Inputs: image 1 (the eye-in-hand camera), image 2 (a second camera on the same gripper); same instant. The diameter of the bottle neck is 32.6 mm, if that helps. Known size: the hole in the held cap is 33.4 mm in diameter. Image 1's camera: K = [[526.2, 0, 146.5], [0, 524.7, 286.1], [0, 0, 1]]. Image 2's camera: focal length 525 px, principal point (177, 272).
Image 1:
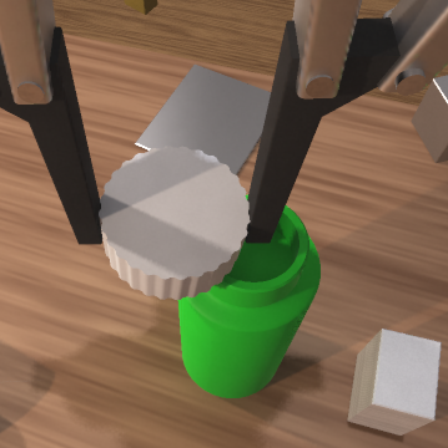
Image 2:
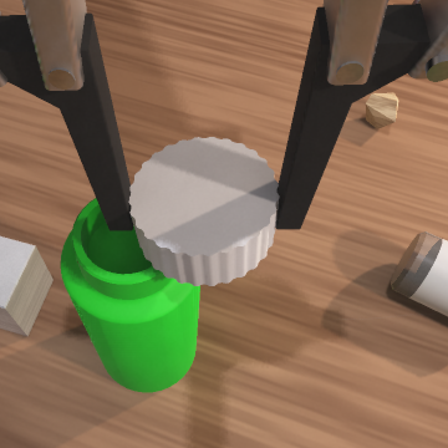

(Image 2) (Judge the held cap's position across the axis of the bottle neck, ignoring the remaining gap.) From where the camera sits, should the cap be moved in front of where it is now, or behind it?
behind

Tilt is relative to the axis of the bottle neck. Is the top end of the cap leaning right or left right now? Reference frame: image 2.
Left

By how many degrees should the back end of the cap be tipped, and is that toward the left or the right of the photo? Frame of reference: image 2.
5°, toward the right.

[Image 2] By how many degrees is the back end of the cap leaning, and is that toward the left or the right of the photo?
5°, toward the left.

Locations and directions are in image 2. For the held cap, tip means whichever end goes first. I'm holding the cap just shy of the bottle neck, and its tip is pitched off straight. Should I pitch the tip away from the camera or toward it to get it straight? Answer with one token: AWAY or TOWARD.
AWAY

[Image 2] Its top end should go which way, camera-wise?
Toward the camera.

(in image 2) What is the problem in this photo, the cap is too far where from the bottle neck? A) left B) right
B
